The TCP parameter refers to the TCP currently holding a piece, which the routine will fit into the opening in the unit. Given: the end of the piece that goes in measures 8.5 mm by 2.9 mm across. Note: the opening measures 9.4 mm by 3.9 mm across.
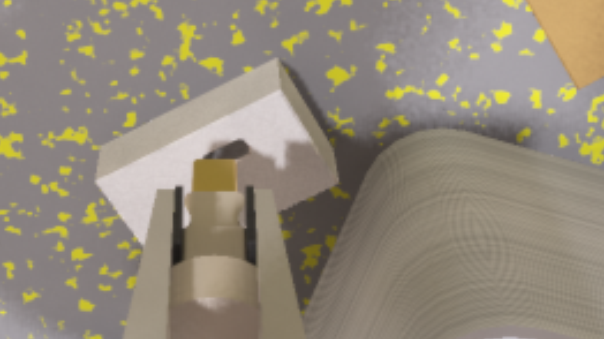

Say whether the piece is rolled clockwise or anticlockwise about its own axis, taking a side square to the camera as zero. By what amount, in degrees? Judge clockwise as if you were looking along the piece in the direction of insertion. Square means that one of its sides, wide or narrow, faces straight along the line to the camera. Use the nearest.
0°
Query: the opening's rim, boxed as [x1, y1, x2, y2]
[203, 140, 249, 170]
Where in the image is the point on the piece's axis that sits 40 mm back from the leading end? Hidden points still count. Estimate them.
(214, 301)
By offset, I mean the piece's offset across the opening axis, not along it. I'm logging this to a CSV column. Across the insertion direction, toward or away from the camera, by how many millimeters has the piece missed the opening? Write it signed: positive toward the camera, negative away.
3.7
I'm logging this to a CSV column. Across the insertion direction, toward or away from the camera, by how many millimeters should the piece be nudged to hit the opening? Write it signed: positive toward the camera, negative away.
-3.7
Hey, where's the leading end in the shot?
(214, 165)
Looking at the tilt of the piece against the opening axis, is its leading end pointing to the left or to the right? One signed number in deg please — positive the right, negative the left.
0
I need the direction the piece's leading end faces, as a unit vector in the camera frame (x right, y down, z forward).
[0.00, -0.47, 0.88]
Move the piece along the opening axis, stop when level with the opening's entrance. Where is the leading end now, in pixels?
(214, 139)
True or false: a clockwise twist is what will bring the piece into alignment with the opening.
False
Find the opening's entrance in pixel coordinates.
(226, 155)
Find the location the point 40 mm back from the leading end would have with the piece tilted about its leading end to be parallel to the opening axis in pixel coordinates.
(214, 299)
